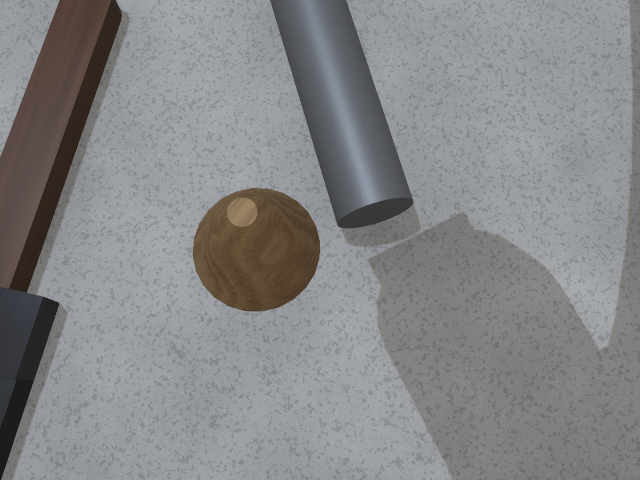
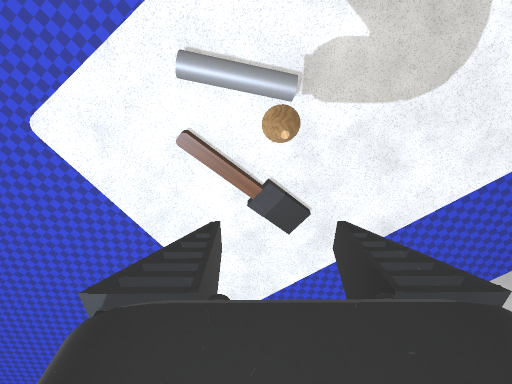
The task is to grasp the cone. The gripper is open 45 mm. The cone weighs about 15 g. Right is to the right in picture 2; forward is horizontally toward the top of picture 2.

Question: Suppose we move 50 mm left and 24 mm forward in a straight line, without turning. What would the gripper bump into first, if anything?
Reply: Nothing
